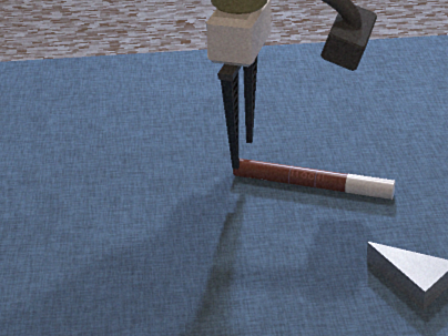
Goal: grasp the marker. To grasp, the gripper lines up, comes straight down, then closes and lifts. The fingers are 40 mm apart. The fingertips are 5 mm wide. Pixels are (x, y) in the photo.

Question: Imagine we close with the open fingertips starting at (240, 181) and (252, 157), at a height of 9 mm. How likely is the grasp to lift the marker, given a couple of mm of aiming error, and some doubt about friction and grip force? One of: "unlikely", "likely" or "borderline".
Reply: borderline
